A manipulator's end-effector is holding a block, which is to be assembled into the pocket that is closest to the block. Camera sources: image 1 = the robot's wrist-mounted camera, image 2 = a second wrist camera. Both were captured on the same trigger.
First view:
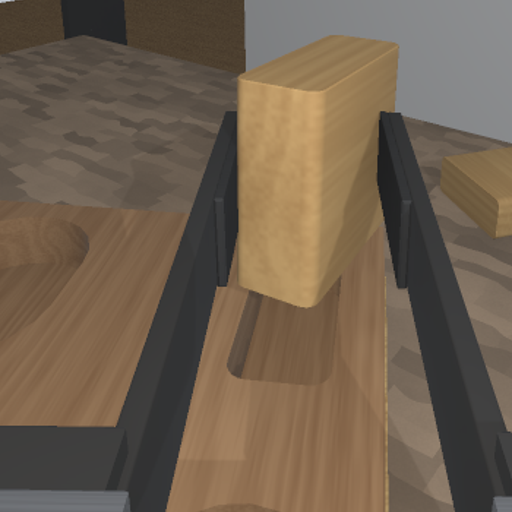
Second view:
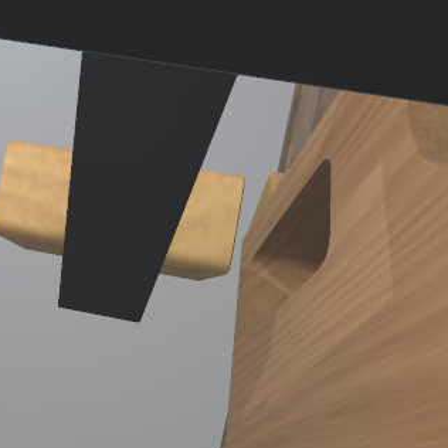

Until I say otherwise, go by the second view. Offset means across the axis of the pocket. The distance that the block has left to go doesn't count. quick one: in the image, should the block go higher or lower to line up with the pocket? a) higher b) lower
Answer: b
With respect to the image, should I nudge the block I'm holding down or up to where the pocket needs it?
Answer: down
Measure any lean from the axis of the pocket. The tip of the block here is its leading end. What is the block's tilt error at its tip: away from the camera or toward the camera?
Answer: The tip is off by 2° toward the camera.
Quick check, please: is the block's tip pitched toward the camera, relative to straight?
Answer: Yes
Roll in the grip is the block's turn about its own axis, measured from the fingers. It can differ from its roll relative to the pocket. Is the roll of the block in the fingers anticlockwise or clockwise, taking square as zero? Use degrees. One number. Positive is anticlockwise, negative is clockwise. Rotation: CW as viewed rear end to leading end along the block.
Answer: -26
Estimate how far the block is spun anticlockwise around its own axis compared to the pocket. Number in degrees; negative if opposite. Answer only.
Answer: -20
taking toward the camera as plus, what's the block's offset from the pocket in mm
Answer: -8 mm
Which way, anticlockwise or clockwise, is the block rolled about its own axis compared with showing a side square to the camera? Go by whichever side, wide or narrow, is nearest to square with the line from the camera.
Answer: Anticlockwise
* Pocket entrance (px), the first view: (292,301)
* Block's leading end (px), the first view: (319,244)
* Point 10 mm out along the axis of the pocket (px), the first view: (292,267)
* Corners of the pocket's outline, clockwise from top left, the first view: (265,239), (344,245), (330,387), (222,377)
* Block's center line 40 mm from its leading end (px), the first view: (325,95)
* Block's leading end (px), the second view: (218,236)
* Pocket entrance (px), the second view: (281,258)
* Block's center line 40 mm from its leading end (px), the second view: (54,208)
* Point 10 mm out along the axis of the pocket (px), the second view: (236,250)
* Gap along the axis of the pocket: 13 mm
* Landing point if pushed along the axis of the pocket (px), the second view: (274,246)
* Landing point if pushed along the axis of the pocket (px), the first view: (318,287)
